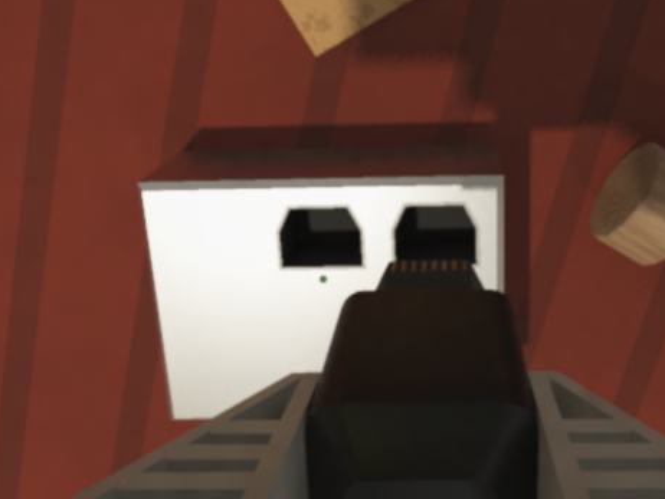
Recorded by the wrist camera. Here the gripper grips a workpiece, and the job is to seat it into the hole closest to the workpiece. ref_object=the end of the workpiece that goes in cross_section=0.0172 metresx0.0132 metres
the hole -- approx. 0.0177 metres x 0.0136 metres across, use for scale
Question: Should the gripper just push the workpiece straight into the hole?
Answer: Not yet. Shift the workpiece 0.1 cm right and 0.7 cm to the far side. Then push it straight in.
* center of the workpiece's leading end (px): (429, 300)
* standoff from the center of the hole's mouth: 4.3 cm
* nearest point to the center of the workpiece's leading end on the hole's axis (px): (431, 340)
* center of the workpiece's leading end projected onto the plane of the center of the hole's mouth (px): (433, 205)
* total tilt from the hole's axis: 0 deg
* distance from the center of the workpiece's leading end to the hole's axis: 0.7 cm
